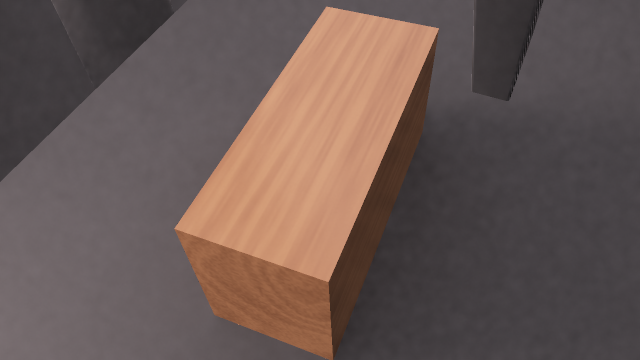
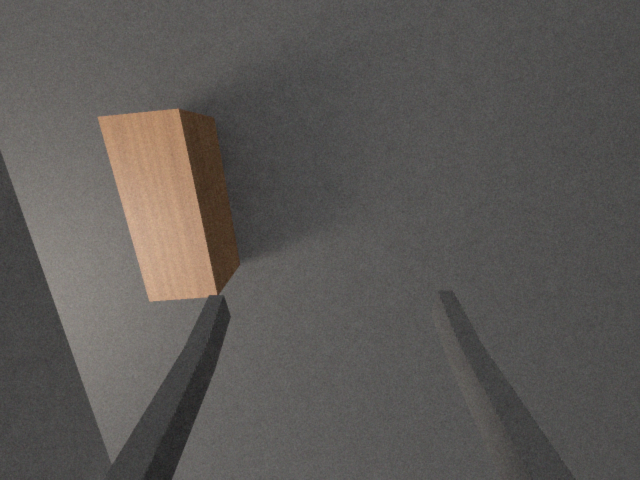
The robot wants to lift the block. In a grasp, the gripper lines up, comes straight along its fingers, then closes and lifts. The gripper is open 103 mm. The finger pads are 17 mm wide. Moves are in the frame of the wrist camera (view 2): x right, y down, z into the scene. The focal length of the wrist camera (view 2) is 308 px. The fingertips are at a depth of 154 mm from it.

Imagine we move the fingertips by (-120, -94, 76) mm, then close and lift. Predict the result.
It's held firmly, and lifts cleanly.
